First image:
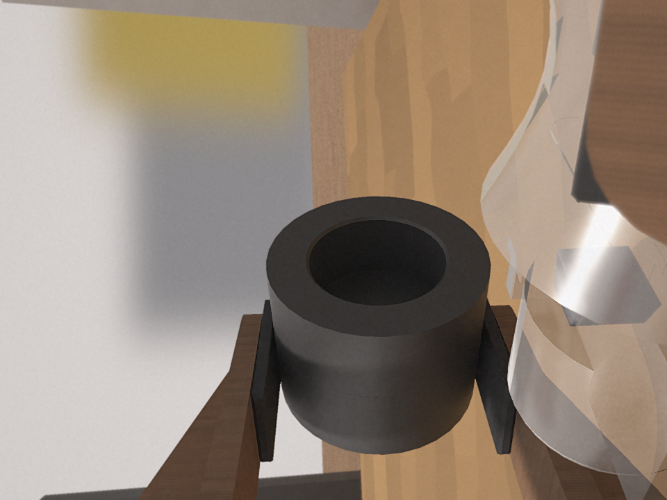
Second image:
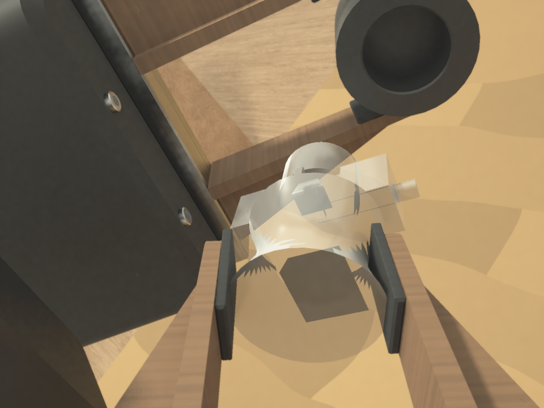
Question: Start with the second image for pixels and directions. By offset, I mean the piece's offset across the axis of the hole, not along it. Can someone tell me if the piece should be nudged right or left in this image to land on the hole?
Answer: It should be nudged right.
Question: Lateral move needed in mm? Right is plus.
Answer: 23.0 mm
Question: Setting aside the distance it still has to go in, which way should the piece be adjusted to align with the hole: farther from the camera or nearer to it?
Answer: Nearer
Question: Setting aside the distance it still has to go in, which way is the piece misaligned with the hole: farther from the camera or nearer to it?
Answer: Farther
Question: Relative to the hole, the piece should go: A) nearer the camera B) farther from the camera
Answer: A
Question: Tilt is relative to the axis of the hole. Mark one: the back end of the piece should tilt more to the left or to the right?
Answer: right
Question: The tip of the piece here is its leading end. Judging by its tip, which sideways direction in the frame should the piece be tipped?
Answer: Left
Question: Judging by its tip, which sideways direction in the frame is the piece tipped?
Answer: Right
